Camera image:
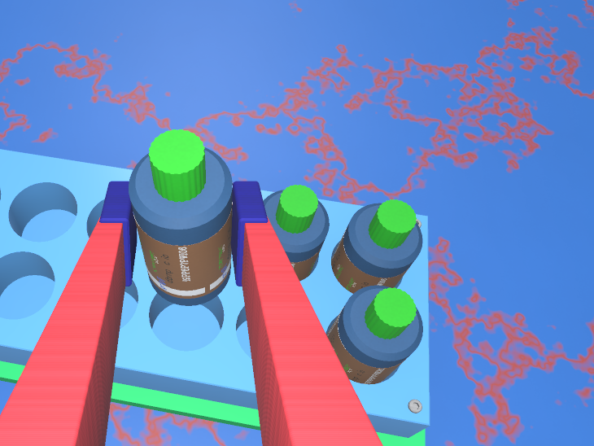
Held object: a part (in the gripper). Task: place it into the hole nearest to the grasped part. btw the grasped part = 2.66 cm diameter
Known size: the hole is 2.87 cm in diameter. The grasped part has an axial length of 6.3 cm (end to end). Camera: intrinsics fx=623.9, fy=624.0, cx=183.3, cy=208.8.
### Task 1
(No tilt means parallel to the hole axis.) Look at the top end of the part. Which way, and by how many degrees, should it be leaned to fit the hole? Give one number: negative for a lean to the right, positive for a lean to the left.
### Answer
-3.3°
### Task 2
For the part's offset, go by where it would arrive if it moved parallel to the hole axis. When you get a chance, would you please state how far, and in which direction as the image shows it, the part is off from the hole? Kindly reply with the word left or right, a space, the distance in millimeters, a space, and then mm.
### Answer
right 0.8 mm
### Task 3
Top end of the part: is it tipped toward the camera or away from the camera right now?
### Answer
away
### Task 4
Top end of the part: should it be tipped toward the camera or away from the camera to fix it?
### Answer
toward
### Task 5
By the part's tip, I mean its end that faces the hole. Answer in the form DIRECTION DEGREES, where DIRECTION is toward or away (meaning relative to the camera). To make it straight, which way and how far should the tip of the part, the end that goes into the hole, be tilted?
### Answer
away 2.0
